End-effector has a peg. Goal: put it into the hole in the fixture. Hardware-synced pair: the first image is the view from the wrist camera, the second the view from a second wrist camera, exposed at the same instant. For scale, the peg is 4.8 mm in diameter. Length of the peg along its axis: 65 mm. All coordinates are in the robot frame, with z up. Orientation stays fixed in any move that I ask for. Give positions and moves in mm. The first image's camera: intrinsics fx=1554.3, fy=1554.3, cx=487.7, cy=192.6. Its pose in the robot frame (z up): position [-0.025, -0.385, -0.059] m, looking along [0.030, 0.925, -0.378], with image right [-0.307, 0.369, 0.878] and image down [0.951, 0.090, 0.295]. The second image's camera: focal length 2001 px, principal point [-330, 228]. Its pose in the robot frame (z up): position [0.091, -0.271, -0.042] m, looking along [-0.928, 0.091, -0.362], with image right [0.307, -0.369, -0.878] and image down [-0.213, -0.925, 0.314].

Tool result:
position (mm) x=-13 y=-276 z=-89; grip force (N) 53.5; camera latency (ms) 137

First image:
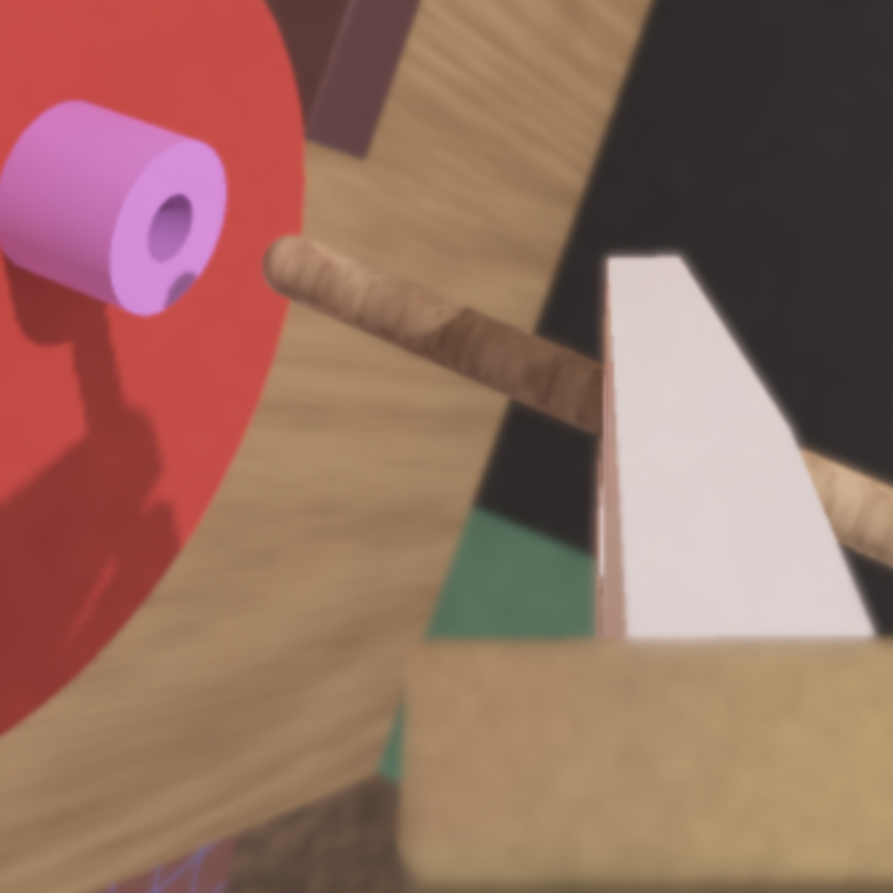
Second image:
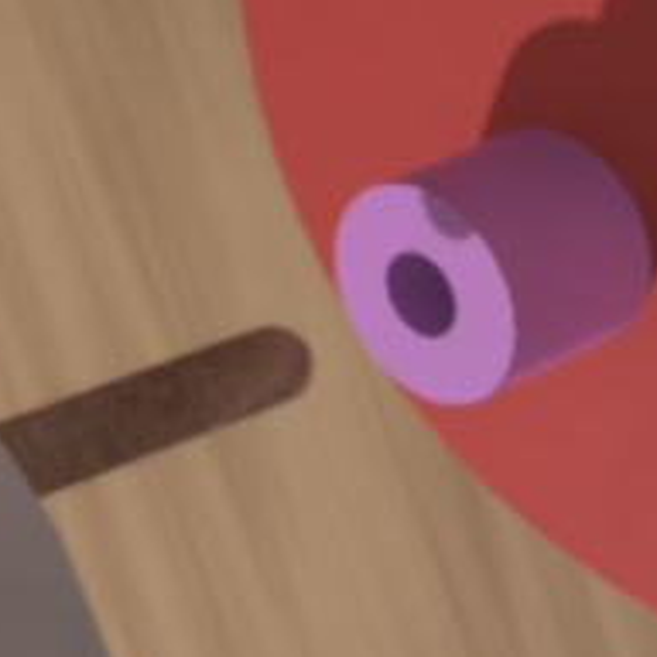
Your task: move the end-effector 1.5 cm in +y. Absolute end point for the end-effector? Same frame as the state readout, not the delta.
x=-13 y=-261 z=-89
